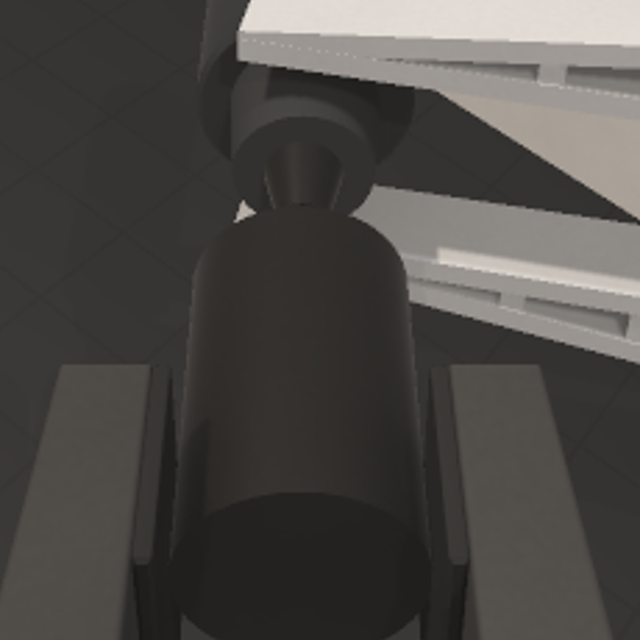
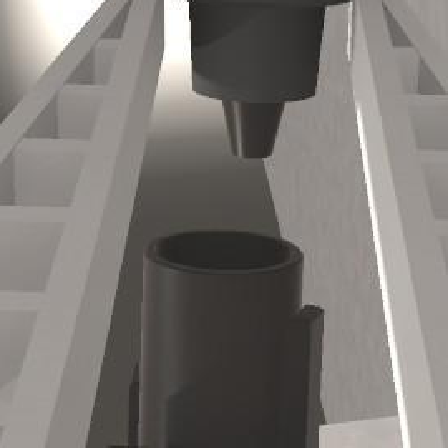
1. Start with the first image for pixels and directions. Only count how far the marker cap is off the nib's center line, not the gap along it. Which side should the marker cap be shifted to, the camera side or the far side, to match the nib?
The far side, 2.8 mm.

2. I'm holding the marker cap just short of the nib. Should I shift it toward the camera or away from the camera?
I should shift it away from the camera.

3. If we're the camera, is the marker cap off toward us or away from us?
toward us
